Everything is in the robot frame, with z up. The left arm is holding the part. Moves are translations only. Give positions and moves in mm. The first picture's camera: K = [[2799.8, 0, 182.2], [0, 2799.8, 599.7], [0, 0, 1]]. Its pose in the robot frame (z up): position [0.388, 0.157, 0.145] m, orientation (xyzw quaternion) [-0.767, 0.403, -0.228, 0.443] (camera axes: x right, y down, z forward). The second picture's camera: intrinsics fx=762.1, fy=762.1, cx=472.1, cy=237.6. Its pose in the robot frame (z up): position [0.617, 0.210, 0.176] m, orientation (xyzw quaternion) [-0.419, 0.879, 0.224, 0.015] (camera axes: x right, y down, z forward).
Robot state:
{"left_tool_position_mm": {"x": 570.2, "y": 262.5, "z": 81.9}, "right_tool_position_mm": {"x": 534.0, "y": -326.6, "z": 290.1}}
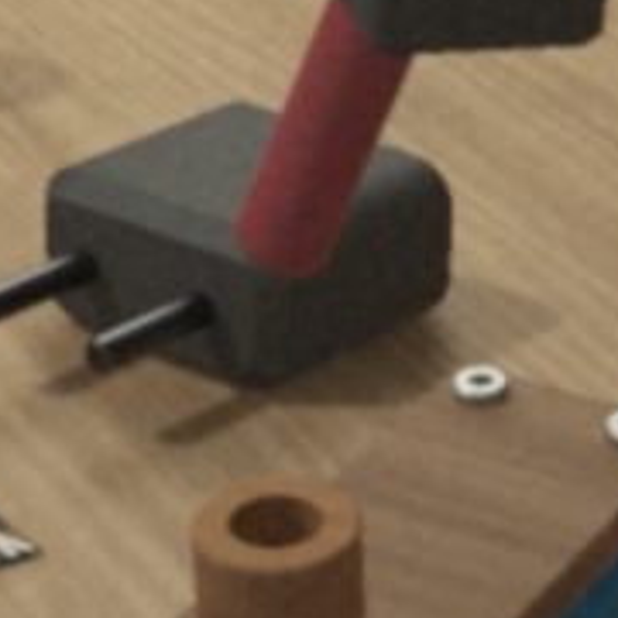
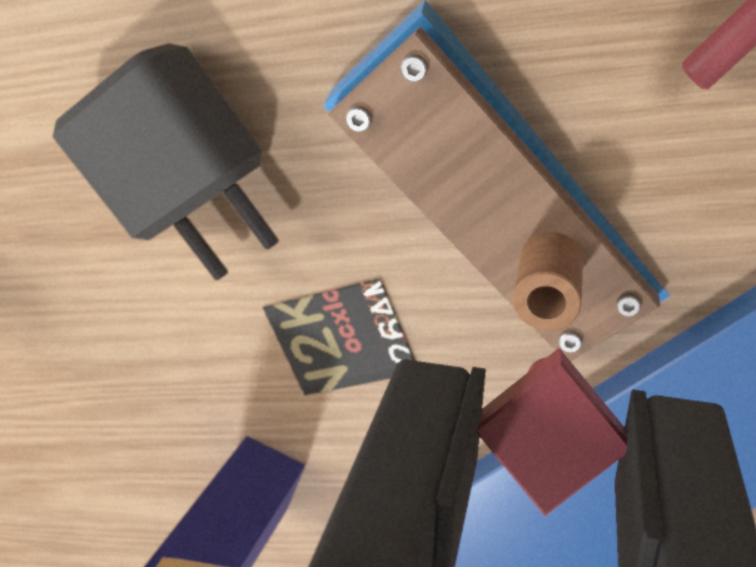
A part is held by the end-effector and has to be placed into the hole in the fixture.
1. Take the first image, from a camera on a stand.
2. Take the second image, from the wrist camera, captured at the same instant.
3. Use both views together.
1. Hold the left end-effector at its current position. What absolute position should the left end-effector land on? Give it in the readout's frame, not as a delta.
{"x": 570.2, "y": 262.5, "z": 81.9}
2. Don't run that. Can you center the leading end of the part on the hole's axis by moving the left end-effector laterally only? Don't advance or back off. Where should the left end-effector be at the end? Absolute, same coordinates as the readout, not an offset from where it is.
{"x": 571.0, "y": 264.4, "z": 82.0}
